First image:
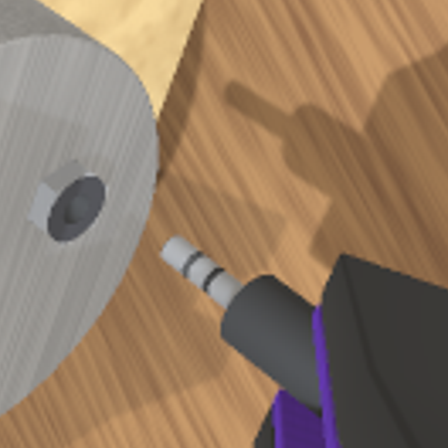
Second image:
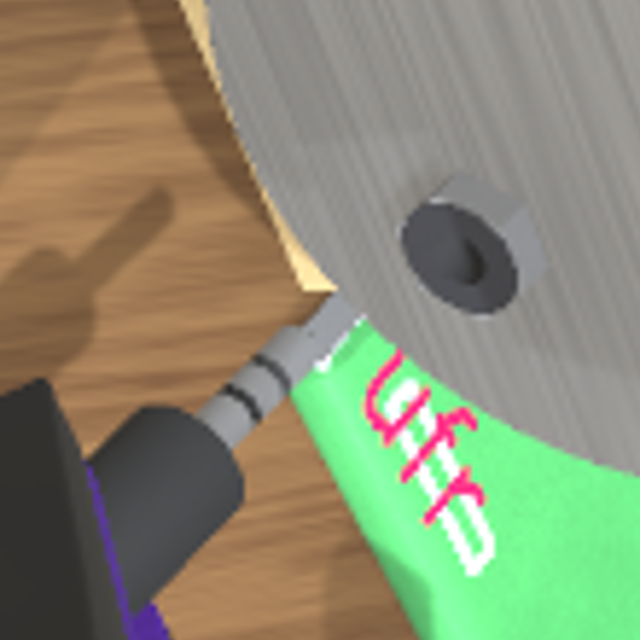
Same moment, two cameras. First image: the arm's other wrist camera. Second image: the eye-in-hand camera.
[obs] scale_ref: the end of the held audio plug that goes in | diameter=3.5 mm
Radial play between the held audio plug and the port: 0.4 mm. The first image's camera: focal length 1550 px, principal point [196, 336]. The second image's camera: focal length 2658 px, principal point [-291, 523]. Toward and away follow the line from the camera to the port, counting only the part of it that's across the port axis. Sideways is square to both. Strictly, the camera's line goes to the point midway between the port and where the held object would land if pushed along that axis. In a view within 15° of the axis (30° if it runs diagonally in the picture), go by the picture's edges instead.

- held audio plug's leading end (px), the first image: [169, 245]
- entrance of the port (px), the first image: [76, 209]
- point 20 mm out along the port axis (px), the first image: [192, 298]
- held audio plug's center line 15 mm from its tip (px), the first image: [256, 313]
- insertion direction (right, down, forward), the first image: [-0.70, -0.54, 0.47]
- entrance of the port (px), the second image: [459, 258]
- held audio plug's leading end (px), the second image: [303, 341]
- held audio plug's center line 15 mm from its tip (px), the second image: [176, 470]
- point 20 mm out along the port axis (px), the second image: [286, 429]
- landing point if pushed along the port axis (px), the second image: [387, 260]
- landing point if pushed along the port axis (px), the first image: [112, 203]
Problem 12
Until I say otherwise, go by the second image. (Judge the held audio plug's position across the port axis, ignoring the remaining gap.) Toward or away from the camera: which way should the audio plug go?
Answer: Toward the camera
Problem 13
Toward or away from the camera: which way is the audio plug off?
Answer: Away from the camera
